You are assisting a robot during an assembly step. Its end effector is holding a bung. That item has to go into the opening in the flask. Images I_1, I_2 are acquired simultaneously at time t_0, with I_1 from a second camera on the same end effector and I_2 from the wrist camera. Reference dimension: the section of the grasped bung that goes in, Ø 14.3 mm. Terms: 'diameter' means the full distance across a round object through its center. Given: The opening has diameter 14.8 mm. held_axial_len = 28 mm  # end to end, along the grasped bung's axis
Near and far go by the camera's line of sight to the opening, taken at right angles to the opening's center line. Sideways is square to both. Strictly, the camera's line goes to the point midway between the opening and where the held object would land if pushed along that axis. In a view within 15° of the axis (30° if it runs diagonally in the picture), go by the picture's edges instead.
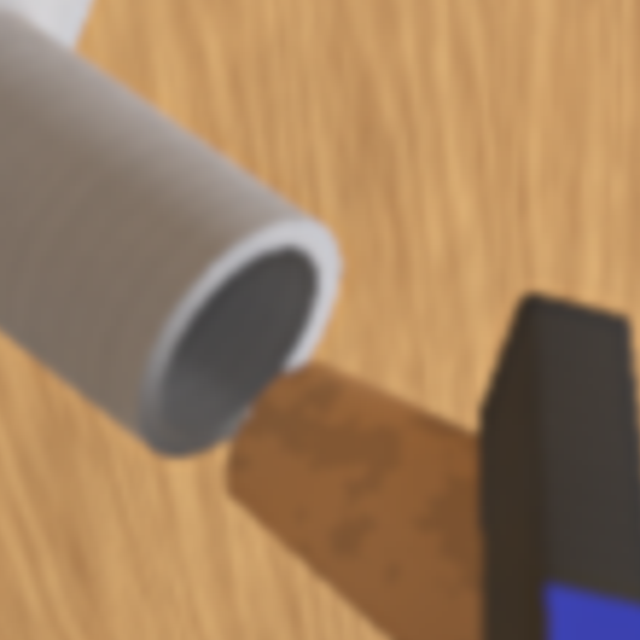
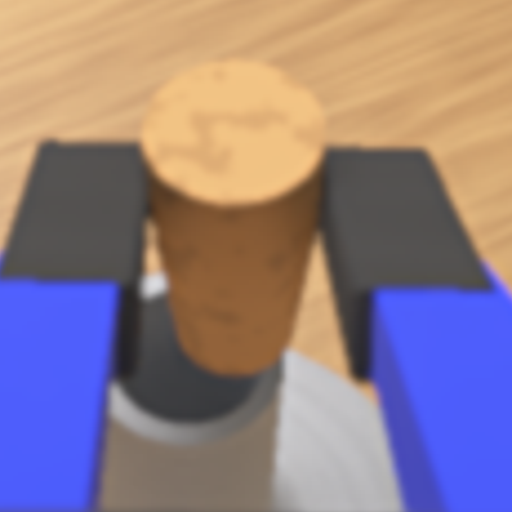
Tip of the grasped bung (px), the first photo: [280, 431]
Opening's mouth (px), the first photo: [241, 341]
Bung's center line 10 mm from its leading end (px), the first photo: [395, 507]
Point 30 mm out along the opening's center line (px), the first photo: [587, 598]
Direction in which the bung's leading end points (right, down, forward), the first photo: [-0.79, -0.47, 0.39]
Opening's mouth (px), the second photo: [187, 354]
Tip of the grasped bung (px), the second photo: [236, 323]
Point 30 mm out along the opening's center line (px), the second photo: [193, 163]
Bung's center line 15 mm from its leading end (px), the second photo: [234, 225]
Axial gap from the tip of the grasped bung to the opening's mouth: 4.7 mm
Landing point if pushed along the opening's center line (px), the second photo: [234, 351]
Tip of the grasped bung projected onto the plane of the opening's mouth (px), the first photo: [229, 393]

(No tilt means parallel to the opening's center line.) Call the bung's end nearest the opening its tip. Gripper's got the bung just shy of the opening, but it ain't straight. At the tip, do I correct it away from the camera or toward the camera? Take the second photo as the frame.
Away

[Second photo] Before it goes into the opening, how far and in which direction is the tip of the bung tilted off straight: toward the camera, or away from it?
2° toward the camera

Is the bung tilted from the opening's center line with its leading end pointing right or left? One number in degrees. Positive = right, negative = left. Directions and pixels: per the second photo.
2

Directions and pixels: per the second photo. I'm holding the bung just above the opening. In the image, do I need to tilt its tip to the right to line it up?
No

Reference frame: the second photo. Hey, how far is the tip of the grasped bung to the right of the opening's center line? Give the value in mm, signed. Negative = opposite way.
4.4

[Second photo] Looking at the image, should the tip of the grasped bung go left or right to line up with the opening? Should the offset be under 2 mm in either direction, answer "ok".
Left
